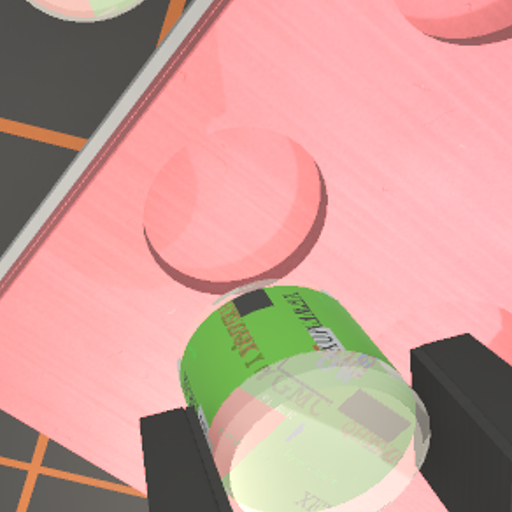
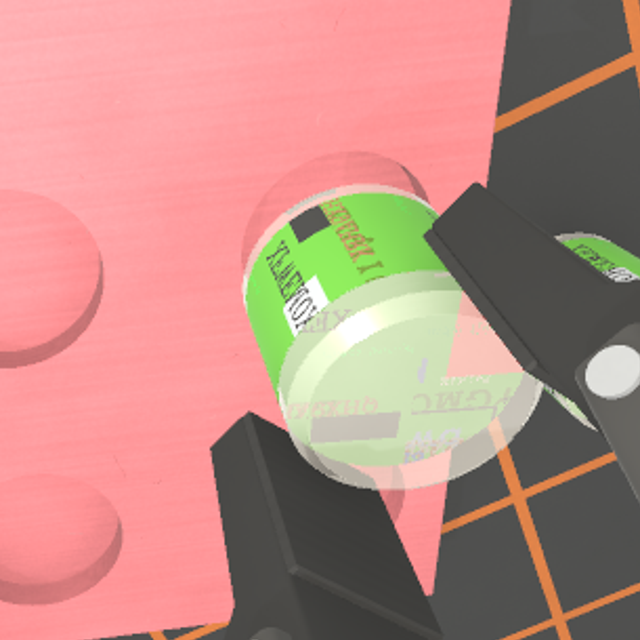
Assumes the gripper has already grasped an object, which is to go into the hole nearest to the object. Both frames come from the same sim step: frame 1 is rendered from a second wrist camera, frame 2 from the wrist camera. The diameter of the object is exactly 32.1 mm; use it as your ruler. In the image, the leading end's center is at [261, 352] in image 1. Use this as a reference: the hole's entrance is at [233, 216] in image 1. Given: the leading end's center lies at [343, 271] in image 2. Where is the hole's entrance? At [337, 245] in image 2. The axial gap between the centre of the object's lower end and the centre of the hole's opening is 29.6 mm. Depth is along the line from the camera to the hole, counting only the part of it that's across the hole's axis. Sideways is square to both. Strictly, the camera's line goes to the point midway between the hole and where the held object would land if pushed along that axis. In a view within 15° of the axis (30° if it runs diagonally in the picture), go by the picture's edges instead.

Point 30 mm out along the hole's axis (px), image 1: [256, 285]
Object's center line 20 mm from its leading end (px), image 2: [386, 348]
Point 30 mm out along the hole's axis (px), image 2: [406, 319]
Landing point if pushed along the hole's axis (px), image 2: [283, 203]
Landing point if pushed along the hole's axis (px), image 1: [239, 277]
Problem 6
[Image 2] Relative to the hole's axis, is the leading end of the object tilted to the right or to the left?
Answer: Right
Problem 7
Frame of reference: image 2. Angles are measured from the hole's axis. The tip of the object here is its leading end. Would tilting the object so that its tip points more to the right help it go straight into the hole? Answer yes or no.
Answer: no
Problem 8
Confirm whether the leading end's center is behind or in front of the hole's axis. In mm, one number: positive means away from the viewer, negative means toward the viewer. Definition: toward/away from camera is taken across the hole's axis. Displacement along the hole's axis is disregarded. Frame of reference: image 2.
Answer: -14.3
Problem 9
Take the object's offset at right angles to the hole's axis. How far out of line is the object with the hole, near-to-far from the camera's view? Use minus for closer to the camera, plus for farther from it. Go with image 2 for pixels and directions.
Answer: -14.3 mm
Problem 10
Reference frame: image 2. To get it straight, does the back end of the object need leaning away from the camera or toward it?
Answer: Toward the camera
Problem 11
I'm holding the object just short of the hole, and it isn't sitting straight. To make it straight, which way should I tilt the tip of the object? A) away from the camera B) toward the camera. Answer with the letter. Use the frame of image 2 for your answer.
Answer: A
